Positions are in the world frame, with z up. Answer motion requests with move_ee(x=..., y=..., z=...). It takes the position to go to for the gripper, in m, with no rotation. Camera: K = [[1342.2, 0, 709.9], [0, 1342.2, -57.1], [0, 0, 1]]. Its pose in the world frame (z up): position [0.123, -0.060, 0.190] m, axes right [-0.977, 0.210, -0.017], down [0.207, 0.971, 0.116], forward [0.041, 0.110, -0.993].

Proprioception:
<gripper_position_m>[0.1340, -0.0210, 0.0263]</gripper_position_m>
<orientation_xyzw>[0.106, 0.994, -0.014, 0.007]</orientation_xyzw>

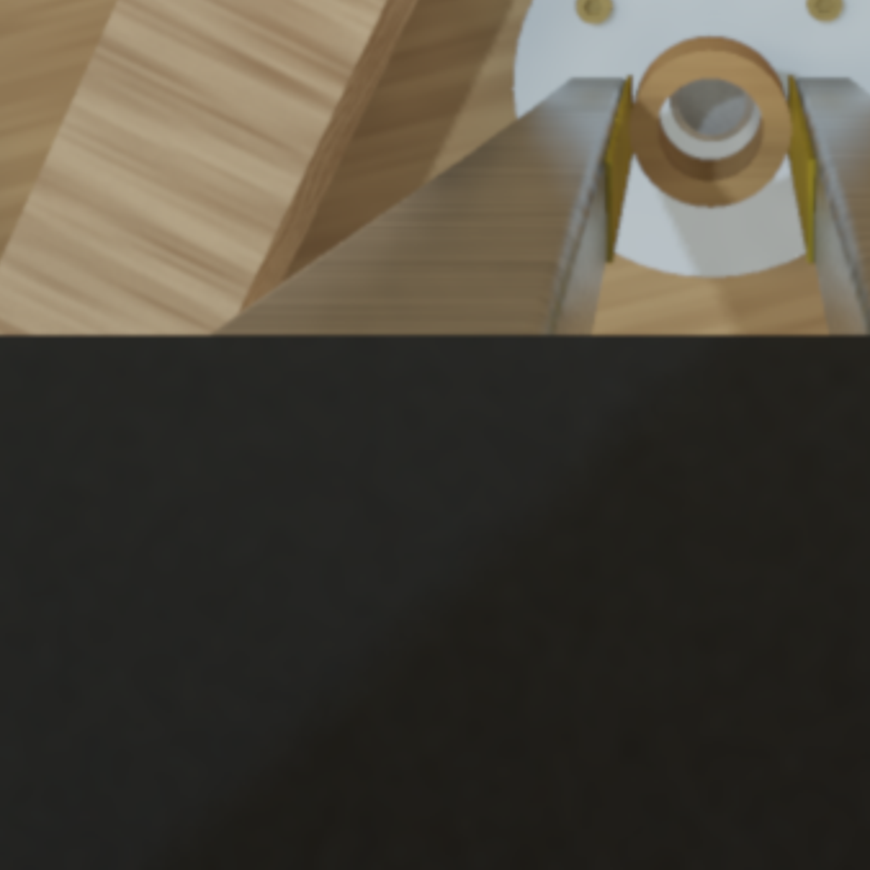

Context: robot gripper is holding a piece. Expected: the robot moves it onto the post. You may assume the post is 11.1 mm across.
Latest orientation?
[0.106, 0.994, -0.014, 0.007]
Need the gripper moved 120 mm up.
move_ee(x=0.1340, y=-0.0210, z=0.1463)
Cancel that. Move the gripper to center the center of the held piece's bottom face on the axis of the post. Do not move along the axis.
move_ee(x=0.1337, y=-0.0216, z=0.0263)
